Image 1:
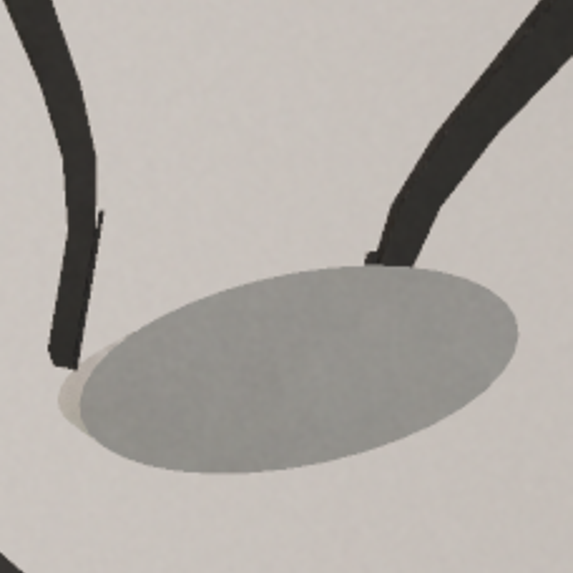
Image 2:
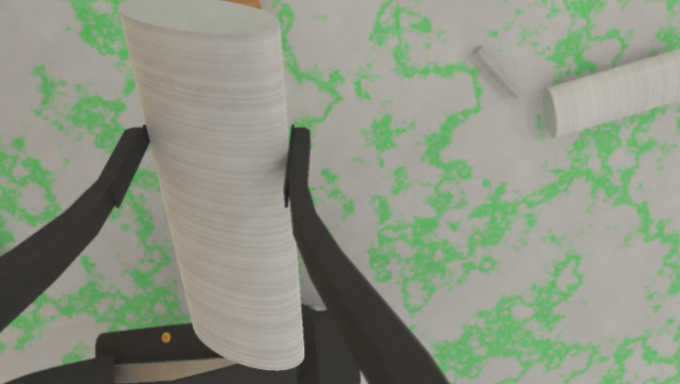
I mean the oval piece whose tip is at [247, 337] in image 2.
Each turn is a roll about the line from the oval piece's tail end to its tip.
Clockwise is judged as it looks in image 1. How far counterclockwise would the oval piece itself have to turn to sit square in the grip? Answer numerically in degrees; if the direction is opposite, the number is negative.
-26
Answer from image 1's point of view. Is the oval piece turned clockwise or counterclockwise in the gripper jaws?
Counterclockwise
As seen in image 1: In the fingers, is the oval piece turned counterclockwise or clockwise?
Counterclockwise
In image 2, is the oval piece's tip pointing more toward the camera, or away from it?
Away
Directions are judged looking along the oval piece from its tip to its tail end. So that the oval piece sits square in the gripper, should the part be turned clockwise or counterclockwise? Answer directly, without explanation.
Clockwise
